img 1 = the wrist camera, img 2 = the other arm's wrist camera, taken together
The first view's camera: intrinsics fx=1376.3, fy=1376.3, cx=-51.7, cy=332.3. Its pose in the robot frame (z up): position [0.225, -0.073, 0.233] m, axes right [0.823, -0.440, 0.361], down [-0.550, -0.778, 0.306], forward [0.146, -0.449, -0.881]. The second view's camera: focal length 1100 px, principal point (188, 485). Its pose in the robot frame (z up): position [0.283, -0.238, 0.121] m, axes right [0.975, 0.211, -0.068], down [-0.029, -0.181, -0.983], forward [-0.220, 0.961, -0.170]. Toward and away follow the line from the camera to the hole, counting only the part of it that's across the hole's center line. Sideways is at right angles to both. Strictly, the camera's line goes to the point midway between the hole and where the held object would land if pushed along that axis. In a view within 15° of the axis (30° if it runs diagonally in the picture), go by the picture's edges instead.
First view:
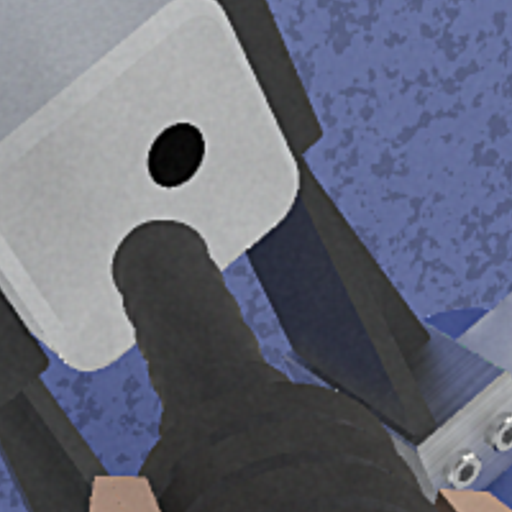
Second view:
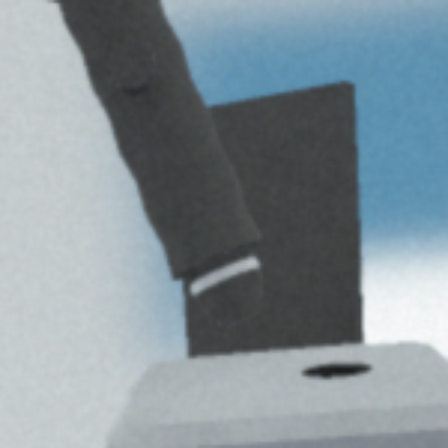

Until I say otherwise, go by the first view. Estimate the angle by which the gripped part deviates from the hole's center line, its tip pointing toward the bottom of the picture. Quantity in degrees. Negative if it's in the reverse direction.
-12
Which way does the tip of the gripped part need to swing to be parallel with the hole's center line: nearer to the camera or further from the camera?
nearer
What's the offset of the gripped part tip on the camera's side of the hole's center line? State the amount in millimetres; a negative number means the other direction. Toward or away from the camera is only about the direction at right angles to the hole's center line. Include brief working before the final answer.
The first view: tip at (149, 240), hole at (176, 155)
The second view: tip at (242, 319), hole at (336, 370)
Let g be the gap along the axis, d the offset away from the first view's camera, and s the offset downward in the first view
s ≈ 8.4 mm
In the first view it looks 1.9 mm out along the axis: 0.63 g + 0.77 d - 0.04 s = 1.9
In the second view it looks 5.3 mm out along the axis: 0.98 g - 0.2 d - 0.09 s = 5.3
Solving: g = 5.8 mm, d = -1.8 mm
Final answer: 1.8
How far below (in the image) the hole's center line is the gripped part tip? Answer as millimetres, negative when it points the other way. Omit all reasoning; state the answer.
8.4
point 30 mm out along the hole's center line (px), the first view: (375, 267)
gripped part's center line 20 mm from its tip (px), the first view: (191, 333)
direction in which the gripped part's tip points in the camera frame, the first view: [-0.05, -0.46, 0.89]
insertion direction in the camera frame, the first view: [-0.42, -0.41, 0.81]
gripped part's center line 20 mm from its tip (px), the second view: (159, 120)
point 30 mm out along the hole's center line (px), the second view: (317, 36)
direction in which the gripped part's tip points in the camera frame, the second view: [0.39, 0.92, 0.06]
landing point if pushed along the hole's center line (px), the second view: (247, 380)
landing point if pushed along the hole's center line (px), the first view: (118, 219)
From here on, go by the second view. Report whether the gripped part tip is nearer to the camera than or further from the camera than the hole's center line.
nearer
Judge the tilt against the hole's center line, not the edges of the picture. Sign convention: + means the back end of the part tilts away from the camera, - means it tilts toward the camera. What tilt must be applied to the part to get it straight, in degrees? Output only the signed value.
-12
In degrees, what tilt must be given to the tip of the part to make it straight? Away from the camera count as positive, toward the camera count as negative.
+12°
